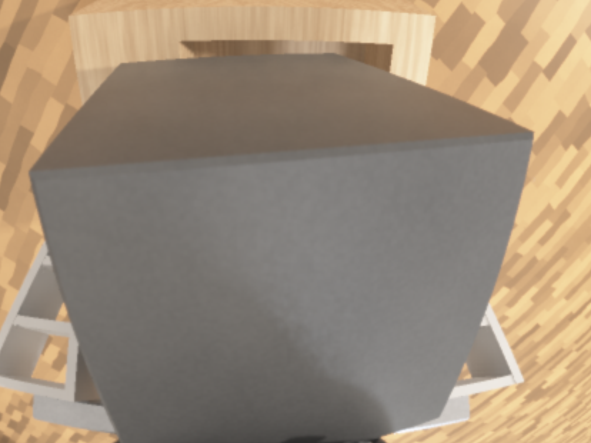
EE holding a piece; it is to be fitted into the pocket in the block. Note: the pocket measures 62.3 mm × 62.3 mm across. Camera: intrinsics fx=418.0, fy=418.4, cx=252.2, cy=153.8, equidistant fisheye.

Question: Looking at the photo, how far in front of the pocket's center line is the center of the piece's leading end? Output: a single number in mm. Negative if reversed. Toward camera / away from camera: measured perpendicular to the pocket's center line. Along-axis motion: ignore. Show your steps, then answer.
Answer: Leading end at (233, 157), pocket at (284, 137)
Gap along the axis ≈ 12.7 mm
Pushed straight in, it lands at (235, 136)
Its miss has a component of 1.9 px toward the viewer
Scale that way ≈ 2.82 px/mm
Offset = 1.9 / 2.82 = 0.7 mm
=> 0.7

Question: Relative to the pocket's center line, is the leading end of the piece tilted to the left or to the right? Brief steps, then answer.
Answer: Leading end at (233, 157)
50 mm back along its center line: (272, 255)
If it were straight, that would be at (223, 293)
The difference has a component of 50.3 px to the right
At about 5.41 px/mm, that's 50.3 / 5.41 = 9.3 mm
Its rear end leans asin(9.3 / 50) = 11° that way, so its leading end points to the left
=> left

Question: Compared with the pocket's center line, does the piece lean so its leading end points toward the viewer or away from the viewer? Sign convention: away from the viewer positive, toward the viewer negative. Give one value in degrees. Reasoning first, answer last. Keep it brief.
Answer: If it were straight, the piece would be seen about 31° from end-on
It's seen about 22° from end-on
Its rear end leans 31 - 22 = 9° toward the viewer, so its leading end points away from the viewer
=> 9

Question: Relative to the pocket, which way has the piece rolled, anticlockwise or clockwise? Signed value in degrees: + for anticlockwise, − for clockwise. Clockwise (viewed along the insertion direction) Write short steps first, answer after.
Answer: Across its leading end, its midline runs from (134, 165) to (327, 150)
Matched to the pocket, that would run from (134, 165) to (327, 150)
So it's rolled about 0°
=> 0
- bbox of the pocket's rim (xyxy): [178, 41, 393, 214]
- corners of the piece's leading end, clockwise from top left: (123, 65), (330, 55), (322, 232), (146, 250)
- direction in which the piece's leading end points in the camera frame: [-0.18, -0.34, 0.92]
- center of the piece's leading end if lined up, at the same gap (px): (287, 158)
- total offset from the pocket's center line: 15.6 mm
